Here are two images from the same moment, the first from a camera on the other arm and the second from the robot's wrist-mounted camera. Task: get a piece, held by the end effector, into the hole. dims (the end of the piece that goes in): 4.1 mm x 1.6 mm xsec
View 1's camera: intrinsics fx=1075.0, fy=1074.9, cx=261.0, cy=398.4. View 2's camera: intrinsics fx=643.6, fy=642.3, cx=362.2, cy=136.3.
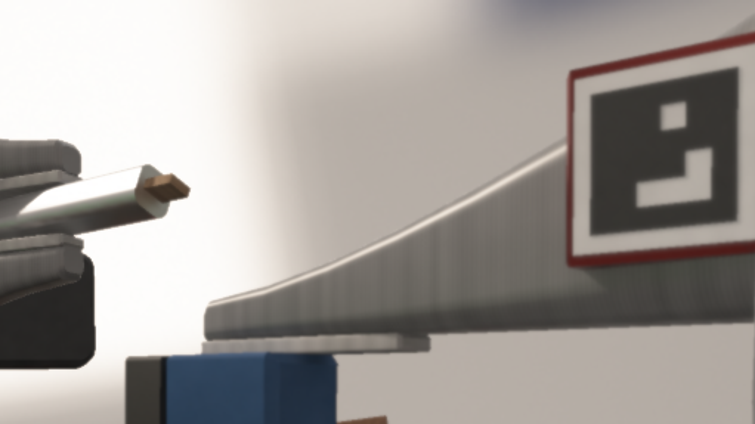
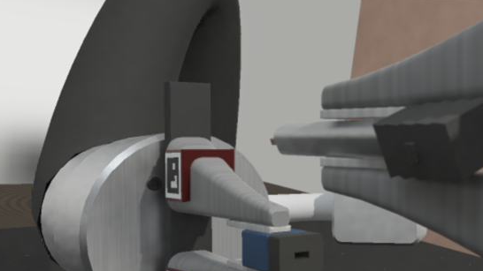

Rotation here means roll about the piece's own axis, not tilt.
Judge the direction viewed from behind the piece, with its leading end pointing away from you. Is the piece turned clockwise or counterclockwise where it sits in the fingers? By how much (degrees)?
counterclockwise, 23°
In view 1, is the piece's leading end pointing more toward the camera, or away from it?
toward
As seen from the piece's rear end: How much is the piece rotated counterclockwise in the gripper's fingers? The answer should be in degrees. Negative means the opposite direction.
23
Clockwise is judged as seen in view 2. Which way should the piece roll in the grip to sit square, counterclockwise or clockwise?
clockwise
